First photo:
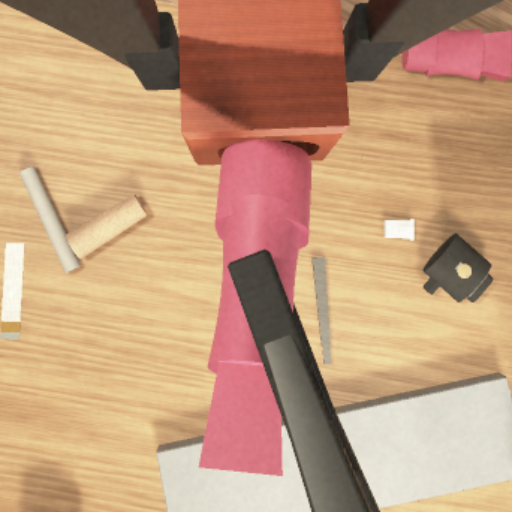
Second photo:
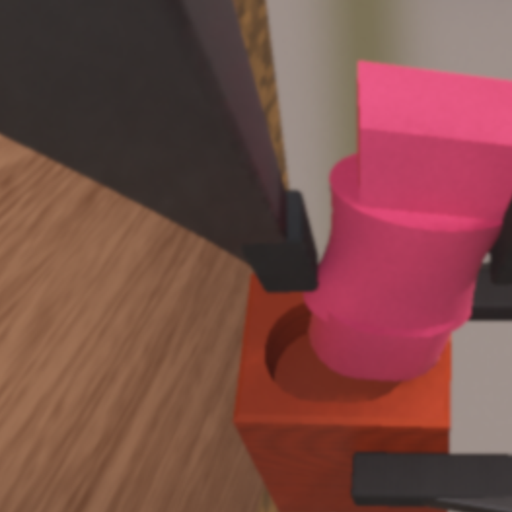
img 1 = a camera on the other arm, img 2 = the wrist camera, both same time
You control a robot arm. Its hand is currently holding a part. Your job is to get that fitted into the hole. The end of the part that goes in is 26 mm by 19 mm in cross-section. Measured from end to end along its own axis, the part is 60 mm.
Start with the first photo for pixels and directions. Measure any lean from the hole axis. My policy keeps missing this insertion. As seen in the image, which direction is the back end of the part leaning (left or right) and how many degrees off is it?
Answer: Left, 7 degrees
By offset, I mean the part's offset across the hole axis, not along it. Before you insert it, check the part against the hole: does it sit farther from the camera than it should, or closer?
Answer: Closer
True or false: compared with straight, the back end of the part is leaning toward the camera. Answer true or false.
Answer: true
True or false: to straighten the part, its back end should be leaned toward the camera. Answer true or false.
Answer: false
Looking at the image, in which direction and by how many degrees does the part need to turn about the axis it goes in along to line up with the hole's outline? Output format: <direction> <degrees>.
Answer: clockwise 5
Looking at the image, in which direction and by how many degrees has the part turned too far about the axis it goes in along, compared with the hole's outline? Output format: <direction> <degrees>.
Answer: counterclockwise 5
